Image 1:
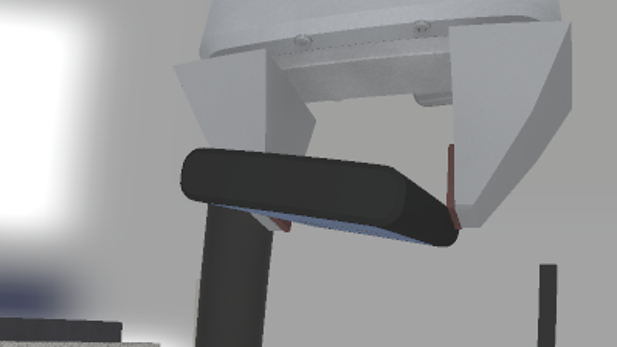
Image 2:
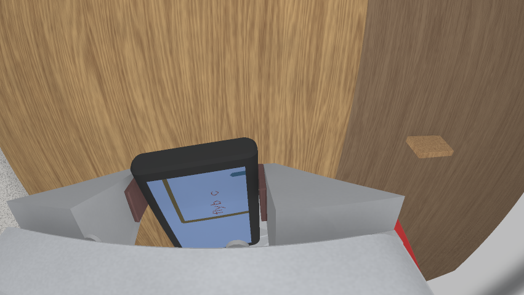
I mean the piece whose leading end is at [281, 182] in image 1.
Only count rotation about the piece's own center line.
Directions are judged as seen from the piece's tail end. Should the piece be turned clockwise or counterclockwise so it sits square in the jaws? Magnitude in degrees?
Clockwise, 10°
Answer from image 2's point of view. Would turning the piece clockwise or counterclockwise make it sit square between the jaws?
Clockwise
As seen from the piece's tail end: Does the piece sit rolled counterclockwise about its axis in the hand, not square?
Yes
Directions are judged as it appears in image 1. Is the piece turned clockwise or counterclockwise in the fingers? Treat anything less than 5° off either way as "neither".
Clockwise
